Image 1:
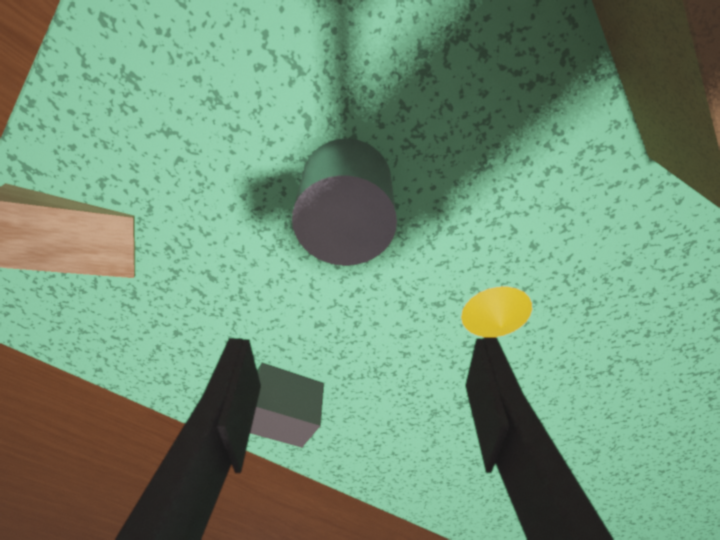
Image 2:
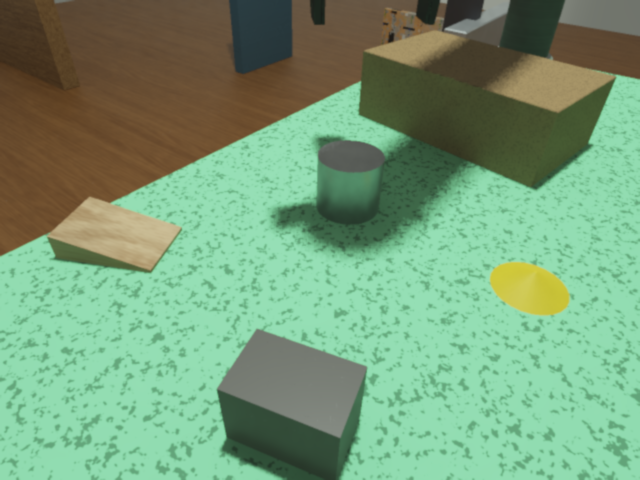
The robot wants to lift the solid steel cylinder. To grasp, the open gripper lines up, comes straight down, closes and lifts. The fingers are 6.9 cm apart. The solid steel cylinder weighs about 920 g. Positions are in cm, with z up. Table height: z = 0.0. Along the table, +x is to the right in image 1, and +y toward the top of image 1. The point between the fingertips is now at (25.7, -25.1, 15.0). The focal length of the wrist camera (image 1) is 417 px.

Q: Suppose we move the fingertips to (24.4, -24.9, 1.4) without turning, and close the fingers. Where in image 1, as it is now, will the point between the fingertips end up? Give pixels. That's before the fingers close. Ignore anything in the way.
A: (338, 176)

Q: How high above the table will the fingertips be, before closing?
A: 1.4 cm

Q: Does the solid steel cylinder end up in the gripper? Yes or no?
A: Yes

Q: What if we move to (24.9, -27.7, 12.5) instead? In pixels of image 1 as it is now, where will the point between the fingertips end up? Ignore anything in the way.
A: (342, 357)

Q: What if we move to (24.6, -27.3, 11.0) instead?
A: (335, 325)

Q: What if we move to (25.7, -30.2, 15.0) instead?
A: (362, 446)

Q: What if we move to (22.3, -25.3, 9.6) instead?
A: (282, 267)
